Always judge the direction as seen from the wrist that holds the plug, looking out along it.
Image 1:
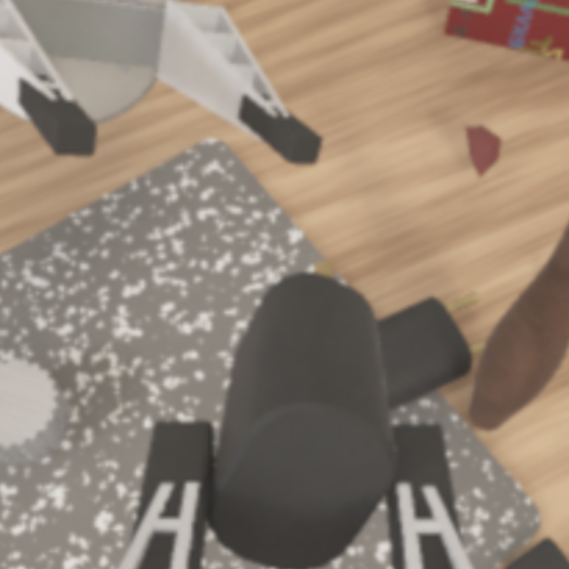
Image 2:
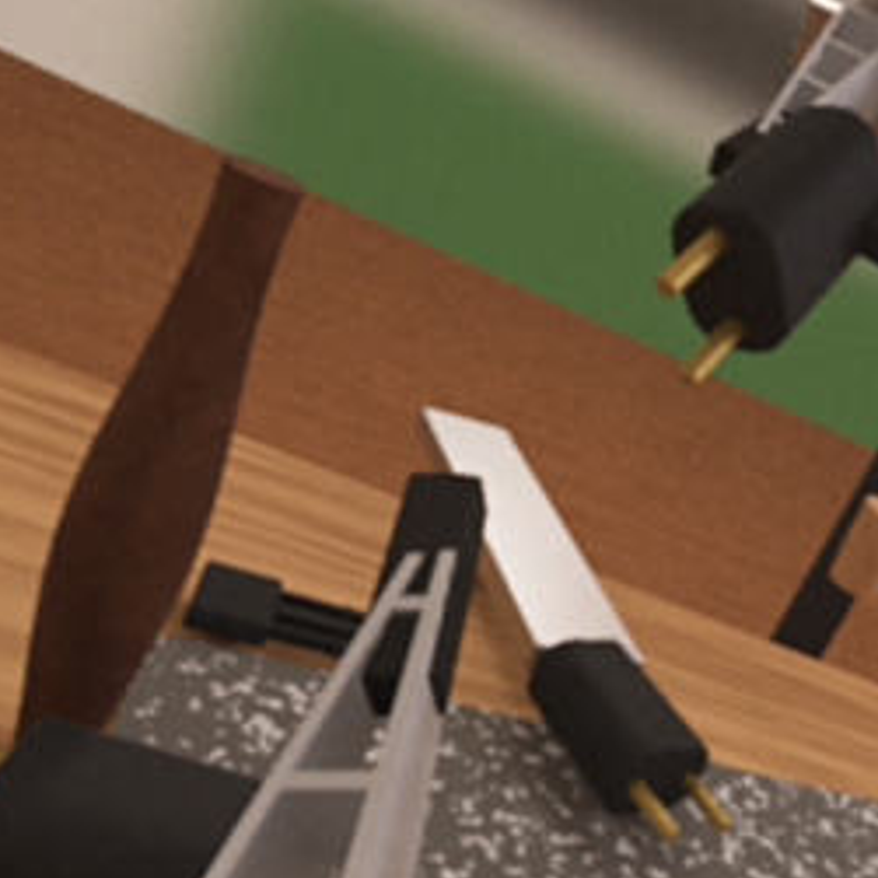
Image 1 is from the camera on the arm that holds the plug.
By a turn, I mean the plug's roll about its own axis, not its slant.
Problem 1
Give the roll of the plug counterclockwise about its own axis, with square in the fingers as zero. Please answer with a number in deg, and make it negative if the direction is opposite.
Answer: -25
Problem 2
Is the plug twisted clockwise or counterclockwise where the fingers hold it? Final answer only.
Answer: clockwise
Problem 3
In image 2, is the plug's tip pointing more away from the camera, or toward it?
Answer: toward
